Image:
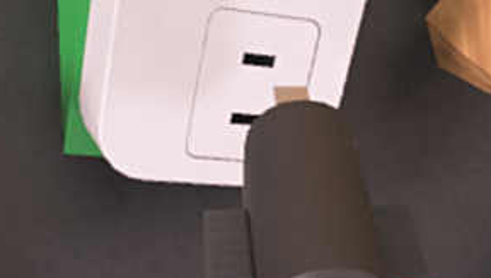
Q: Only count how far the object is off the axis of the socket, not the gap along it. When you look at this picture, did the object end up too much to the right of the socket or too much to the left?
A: left
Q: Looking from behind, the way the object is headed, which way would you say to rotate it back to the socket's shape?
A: Clockwise.
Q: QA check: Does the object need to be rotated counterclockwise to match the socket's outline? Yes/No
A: No
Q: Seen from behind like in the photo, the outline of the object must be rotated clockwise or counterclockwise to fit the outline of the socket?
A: clockwise
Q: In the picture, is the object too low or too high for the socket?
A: It's too high in the picture.
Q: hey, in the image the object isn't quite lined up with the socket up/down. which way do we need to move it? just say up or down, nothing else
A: down
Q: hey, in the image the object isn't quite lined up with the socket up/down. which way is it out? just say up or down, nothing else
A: up
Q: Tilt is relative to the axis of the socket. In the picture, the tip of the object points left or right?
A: right
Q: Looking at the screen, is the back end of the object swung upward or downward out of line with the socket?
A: downward
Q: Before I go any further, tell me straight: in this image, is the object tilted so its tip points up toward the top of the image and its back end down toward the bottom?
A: Yes
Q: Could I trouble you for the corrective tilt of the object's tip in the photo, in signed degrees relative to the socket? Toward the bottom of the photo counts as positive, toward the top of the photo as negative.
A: +12.6°
